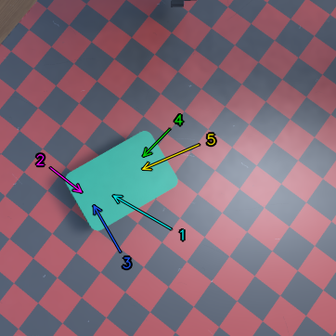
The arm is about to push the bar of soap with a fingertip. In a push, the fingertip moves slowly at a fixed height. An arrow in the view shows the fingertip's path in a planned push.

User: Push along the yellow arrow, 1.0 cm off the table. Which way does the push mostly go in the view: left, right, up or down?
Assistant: left

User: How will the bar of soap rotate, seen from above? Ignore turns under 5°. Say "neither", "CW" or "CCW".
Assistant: neither
